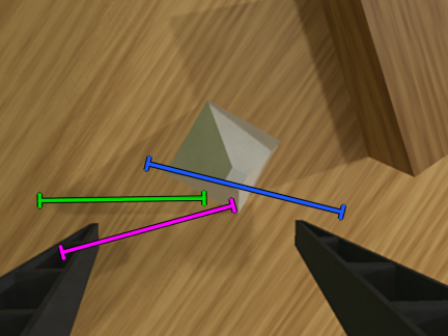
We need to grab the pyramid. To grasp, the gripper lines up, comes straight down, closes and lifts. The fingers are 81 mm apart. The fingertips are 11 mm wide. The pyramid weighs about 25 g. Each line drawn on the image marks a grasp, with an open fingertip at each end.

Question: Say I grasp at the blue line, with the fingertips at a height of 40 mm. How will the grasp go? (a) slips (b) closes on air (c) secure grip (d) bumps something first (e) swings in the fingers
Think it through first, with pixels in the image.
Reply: Open fingertips: [147, 163] and [342, 212]
Way in: clear.
Between the pads: nothing. They close 3 mm short of it.
Answer: b
